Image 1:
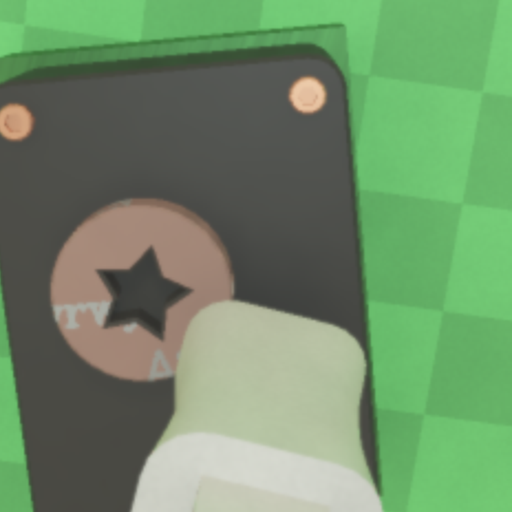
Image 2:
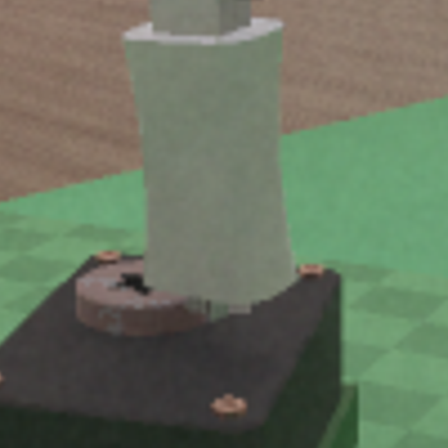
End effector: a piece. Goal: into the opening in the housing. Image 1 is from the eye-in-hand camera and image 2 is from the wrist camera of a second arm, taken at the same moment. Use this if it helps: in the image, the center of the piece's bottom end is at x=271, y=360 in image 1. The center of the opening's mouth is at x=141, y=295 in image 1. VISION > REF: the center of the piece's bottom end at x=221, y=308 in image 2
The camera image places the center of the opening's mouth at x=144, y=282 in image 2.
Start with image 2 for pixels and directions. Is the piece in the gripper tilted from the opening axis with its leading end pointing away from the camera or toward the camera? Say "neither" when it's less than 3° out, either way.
neither

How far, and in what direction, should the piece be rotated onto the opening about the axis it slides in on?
20 degrees counterclockwise

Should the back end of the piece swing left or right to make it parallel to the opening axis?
right

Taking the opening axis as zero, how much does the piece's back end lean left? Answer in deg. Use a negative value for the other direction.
3

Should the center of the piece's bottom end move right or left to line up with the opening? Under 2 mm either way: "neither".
left

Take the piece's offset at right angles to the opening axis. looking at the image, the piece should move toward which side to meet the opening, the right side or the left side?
the left side

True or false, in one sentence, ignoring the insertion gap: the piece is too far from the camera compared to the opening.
False, it is not too far from the camera.

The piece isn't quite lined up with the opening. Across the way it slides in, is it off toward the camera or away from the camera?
toward
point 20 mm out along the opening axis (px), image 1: x=124, y=339
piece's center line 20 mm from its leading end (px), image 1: x=265, y=417
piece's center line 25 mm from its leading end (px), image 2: x=211, y=167
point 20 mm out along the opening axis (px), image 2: x=140, y=175
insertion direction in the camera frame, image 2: [0.08, 0.95, 0.29]
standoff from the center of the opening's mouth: 0 mm
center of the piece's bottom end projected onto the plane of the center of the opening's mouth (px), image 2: x=221, y=310
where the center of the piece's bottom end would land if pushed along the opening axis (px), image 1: x=271, y=359
